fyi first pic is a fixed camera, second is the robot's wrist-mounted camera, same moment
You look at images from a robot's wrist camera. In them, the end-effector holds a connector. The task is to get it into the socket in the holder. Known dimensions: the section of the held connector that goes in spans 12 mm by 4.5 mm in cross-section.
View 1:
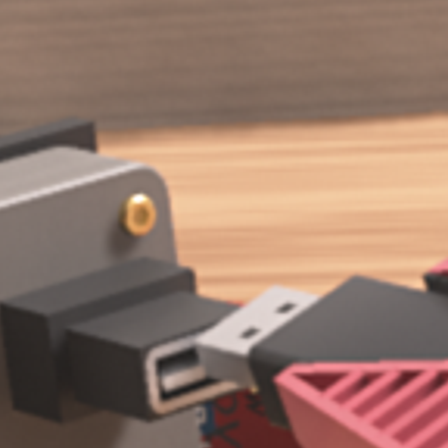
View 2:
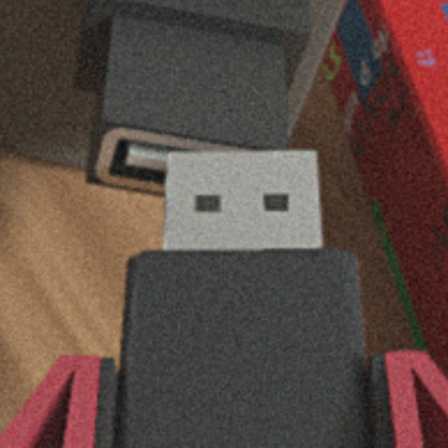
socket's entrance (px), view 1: (203, 365)
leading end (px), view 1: (240, 330)
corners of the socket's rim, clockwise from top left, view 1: (153, 358), (247, 327), (252, 371), (159, 404)
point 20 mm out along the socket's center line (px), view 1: (325, 398)
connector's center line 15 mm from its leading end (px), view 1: (331, 353)
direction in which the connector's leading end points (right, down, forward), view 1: [-0.71, -0.19, 0.68]
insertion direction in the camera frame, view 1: [-0.71, -0.19, 0.68]
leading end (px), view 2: (241, 168)
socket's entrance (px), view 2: (185, 168)
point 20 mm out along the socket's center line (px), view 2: (178, 368)
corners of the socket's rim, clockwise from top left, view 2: (118, 136), (265, 161), (249, 198), (107, 174)
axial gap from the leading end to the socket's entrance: 1.7 mm
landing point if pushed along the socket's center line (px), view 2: (241, 153)
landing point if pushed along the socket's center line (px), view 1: (230, 328)
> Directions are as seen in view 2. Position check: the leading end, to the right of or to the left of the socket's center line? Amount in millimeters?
right, 4.6 mm
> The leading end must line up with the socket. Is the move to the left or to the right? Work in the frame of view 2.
left
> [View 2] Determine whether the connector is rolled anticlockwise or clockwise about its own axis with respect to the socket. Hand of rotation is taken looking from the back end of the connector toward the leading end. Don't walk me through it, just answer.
anticlockwise
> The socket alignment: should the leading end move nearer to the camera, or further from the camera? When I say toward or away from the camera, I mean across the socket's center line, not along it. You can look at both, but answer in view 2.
further
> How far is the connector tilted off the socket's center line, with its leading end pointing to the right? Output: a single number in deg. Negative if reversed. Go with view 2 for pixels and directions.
0.0
